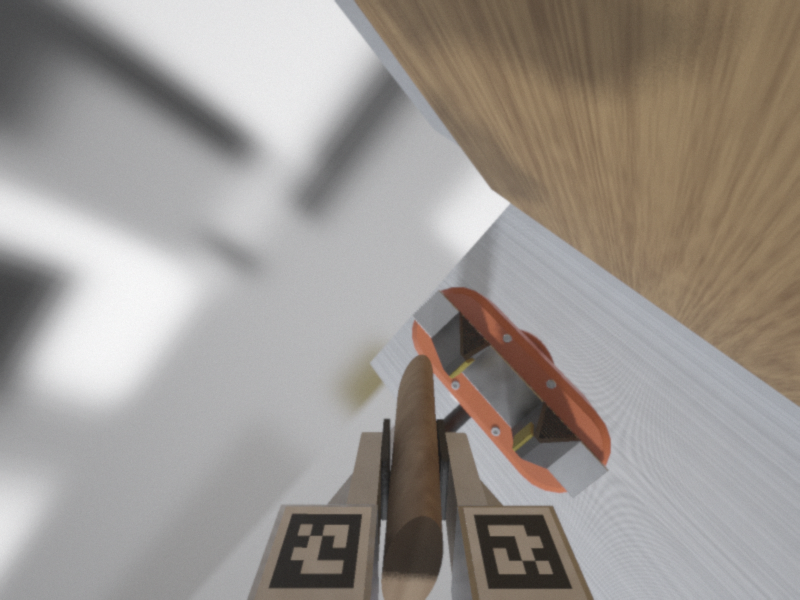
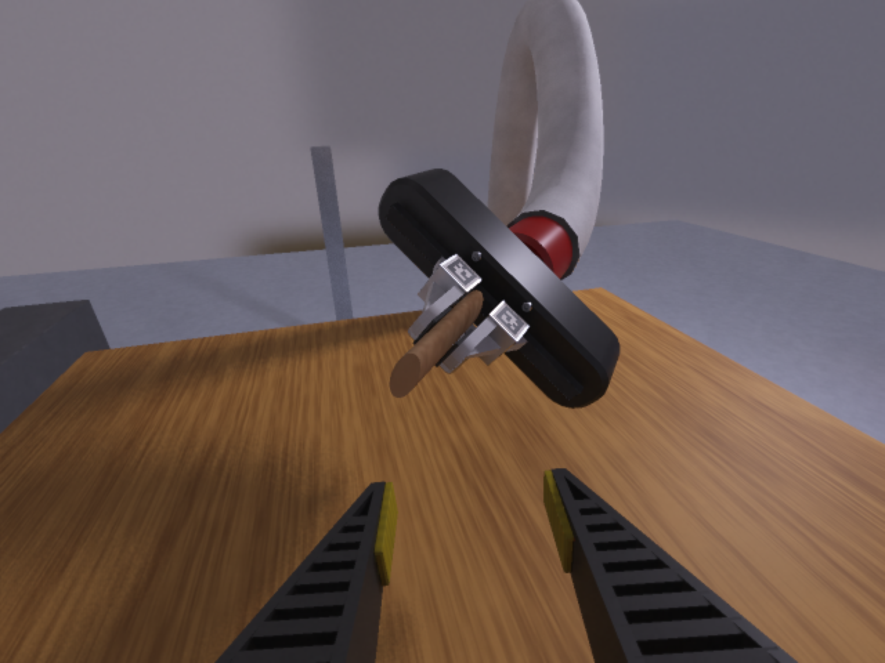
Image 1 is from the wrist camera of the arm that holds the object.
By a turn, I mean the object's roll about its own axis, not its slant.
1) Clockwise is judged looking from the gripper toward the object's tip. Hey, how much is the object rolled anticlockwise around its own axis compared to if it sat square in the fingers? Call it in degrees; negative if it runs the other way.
-9
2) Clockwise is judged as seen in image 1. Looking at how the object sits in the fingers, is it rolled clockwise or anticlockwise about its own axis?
clockwise
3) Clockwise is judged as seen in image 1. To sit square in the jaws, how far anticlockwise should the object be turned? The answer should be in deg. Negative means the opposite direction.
9
